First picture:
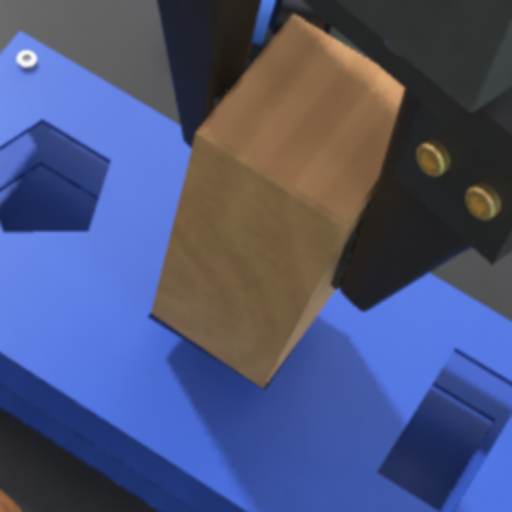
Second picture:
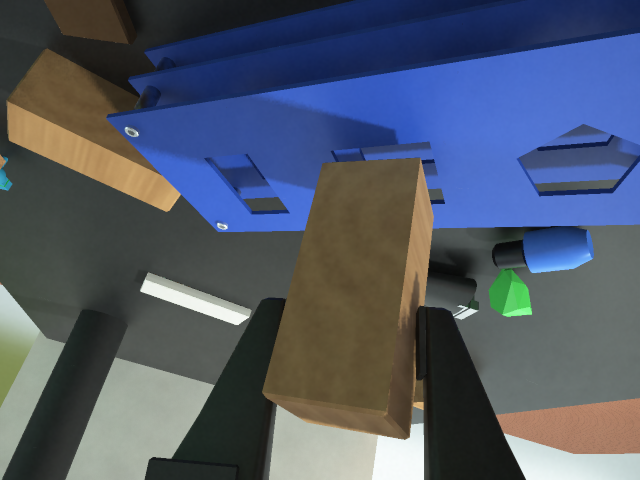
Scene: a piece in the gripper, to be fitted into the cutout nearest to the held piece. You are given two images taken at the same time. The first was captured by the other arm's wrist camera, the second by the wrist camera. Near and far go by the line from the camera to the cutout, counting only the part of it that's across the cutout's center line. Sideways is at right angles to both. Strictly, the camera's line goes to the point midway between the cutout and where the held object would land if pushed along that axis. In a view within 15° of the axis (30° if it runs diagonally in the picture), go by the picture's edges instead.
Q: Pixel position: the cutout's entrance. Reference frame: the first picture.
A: [242, 301]
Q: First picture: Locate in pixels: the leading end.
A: [243, 302]
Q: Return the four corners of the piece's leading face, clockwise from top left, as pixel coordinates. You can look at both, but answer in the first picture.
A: [226, 224], [330, 291], [261, 384], [156, 313]
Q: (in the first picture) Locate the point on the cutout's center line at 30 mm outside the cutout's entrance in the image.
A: [274, 223]
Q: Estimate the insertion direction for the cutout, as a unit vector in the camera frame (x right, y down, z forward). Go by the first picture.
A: [-0.02, 0.31, 0.95]
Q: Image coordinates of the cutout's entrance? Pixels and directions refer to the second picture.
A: [389, 178]
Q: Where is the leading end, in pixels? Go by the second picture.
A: [380, 188]
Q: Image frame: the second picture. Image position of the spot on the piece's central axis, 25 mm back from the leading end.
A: [365, 271]
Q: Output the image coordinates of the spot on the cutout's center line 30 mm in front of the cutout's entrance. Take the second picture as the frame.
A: [373, 273]
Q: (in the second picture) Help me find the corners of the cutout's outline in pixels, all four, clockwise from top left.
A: [330, 150], [429, 141], [445, 203], [358, 207]
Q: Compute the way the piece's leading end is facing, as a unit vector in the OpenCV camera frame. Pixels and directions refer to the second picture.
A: [0.21, -0.85, 0.48]
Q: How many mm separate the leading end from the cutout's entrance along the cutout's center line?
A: 5.9 mm
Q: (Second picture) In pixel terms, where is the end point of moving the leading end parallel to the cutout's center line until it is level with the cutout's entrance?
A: [383, 171]
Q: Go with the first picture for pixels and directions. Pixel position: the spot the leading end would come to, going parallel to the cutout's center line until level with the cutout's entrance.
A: [237, 316]
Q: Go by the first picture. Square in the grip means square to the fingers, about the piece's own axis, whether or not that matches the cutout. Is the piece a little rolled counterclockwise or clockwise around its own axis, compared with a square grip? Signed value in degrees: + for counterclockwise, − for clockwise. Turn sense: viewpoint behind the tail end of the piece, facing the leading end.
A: 15.9
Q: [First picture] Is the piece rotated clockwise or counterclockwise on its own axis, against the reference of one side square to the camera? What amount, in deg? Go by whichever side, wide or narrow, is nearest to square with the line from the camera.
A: 13.6° clockwise
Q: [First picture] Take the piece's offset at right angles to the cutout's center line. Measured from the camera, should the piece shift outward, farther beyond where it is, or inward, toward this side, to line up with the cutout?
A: Outward
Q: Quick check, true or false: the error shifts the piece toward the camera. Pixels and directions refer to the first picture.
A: True
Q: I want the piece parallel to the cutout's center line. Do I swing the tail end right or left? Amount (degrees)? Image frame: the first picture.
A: 0.0°
